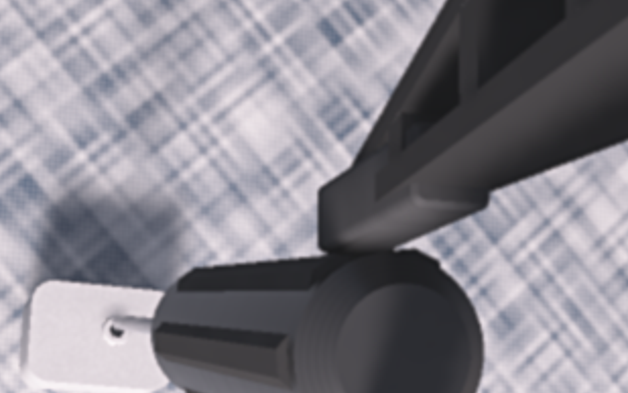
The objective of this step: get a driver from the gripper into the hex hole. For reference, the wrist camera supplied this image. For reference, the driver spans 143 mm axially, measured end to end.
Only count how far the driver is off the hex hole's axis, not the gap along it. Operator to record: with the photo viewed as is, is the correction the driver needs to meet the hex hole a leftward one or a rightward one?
Rightward
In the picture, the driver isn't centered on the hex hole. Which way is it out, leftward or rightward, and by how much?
Leftward, 2 mm
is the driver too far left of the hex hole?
yes
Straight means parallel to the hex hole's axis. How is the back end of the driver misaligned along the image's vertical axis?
Tilted down
